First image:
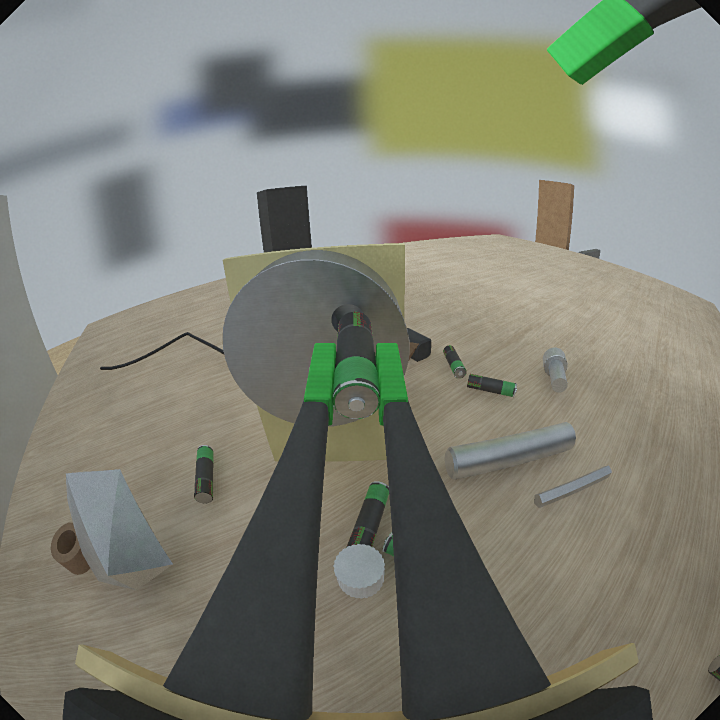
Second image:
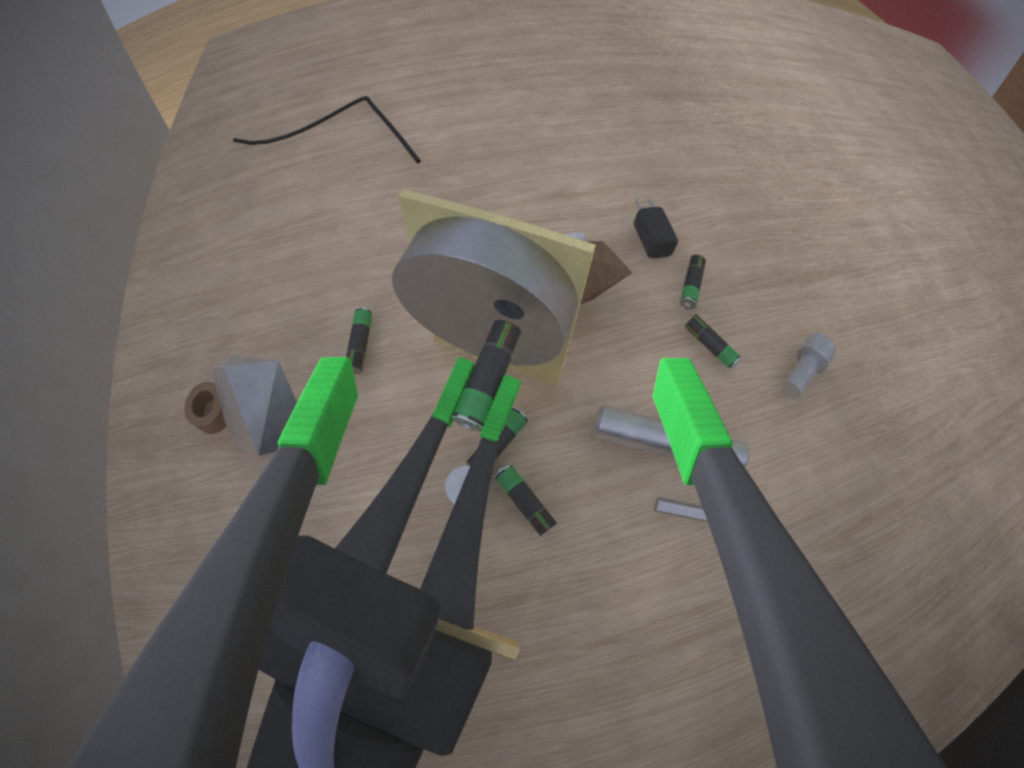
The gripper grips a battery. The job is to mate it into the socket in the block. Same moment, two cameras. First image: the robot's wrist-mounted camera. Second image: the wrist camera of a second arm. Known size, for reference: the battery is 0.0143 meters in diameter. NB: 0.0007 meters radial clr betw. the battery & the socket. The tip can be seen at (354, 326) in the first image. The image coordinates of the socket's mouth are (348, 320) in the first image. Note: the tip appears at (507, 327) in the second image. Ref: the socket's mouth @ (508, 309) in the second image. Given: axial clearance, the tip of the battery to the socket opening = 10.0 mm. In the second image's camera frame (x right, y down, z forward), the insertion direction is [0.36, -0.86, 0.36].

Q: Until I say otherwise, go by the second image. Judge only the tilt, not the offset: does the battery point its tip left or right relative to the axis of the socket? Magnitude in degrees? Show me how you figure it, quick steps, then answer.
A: Tip at (507, 327)
50 mm back along its center line: (467, 425)
If it were straight, that would be at (465, 423)
The difference has a component of 2.7 px right
At about 2.33 px/mm, that's 2.7 / 2.33 = 1.2 mm
Its back end leans asin(1.2 / 50) = 1° that way, so its tip points left
Answer: left, 1 degree
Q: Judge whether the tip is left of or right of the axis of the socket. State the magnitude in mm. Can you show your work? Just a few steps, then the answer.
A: Tip at (507, 327), socket at (508, 309)
Gap along the axis ≈ 10.0 mm
Pushed straight in, it lands at (515, 310)
Its miss has a component of 6.2 px right
Scale that way ≈ 2.11 px/mm
Offset = 6.2 / 2.11 = 2.9 mm
Answer: right, 2.9 mm
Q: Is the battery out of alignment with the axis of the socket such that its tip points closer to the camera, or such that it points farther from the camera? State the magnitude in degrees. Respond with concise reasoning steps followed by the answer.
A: Tip at (507, 327)
50 mm back along its center line: (467, 425)
If it were straight, that would be at (465, 423)
The difference has a component of 1.3 px farther from the camera
At about 0.6 px/mm, that's 1.3 / 0.6 = 2.2 mm
Its back end leans asin(2.2 / 50) = 3° that way, so its tip points closer to the camera
Answer: closer, 3 degrees
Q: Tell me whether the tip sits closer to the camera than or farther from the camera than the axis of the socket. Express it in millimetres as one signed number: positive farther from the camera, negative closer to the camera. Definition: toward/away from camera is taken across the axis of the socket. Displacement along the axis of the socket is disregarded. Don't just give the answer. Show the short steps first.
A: The second image: tip at (507, 327), socket at (508, 309)
The first image: tip at (354, 326), socket at (348, 320)
Let g be the gap along the axis, d the offset away from the second image's camera, and s the offset to the right in the second image
s ≈ 2.9 mm
In the second image it looks 7.8 mm out along the axis: 0.87 g + 0.49 d = 7.8
In the first image it looks 2.5 mm out along the axis: 0.39 g + 0.92 d + 0.06 s = 2.5
Solving: g = 9.9 mm, d = -1.7 mm
Answer: -1.7
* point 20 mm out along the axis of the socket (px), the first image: (346, 339)
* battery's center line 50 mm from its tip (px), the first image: (356, 402)
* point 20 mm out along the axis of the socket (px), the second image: (493, 344)
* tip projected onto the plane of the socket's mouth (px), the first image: (355, 317)
